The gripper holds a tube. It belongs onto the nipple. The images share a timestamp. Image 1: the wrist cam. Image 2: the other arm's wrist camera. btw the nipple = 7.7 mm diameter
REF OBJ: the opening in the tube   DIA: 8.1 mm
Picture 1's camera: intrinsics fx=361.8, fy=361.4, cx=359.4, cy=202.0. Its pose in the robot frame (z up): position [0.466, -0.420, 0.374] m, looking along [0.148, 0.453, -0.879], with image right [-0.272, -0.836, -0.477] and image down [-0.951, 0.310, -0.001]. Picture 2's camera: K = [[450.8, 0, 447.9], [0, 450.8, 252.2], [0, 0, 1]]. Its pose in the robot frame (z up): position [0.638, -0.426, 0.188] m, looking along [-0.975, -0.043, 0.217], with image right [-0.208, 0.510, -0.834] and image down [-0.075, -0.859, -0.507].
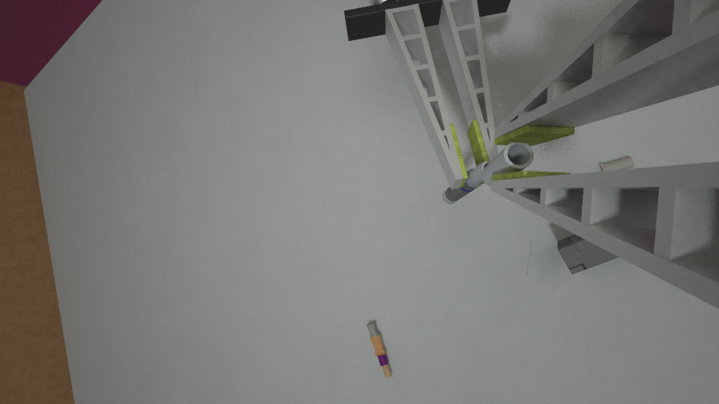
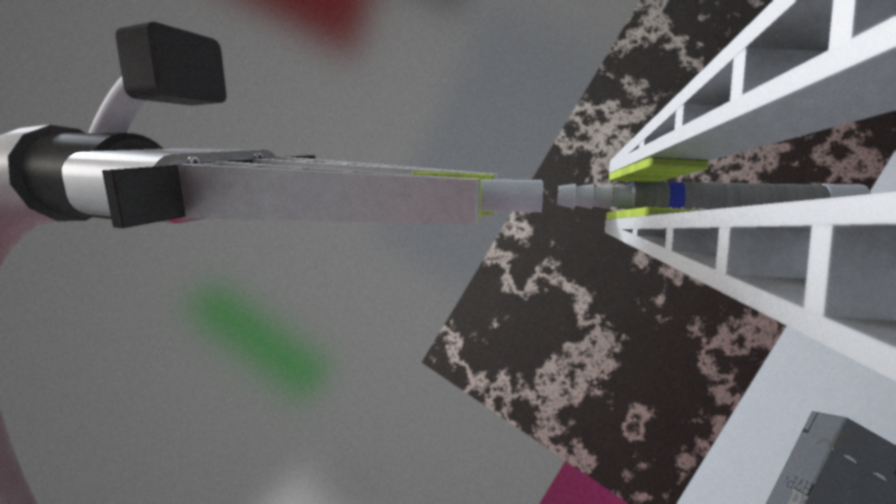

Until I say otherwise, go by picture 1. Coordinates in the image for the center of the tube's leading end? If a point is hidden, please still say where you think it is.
[493, 175]
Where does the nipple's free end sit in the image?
[487, 167]
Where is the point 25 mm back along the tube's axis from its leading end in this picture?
[515, 157]
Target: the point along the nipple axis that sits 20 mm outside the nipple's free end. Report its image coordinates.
[503, 155]
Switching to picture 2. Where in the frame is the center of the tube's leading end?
[541, 196]
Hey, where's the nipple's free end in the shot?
[558, 195]
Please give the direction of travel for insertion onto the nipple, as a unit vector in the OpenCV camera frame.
[0.98, 0.05, -0.21]
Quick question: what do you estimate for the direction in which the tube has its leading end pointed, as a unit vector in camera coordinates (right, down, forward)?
[0.99, 0.04, -0.15]
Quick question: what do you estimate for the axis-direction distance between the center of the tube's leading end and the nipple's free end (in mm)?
5.2 mm
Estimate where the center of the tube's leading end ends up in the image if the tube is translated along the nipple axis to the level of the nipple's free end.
[557, 196]
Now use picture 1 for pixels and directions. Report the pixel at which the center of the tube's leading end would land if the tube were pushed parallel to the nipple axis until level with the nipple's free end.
[490, 178]
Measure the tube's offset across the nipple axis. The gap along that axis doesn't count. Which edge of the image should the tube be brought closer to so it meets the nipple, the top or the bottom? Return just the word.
top
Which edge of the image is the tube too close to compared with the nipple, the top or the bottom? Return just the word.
bottom
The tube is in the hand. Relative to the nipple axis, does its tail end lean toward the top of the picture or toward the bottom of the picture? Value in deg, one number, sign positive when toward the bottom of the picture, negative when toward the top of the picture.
-4
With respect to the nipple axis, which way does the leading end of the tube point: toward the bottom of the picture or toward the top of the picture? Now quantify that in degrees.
down, 4°
